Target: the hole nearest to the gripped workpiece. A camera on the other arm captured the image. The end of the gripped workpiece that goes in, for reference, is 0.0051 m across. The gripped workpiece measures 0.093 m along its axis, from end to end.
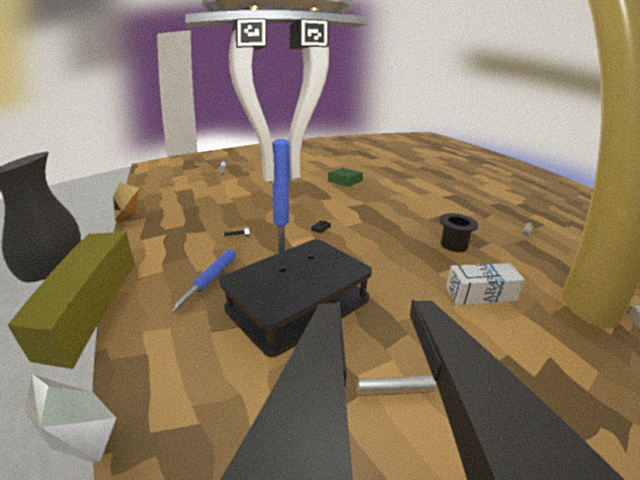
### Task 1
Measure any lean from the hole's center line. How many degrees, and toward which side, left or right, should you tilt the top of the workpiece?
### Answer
2 degrees, left
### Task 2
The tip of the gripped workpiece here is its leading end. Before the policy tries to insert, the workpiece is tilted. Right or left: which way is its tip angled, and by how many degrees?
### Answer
Left, 2 degrees
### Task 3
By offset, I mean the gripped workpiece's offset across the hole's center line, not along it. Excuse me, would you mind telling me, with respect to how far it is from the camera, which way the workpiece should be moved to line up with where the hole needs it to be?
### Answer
Nearer the camera
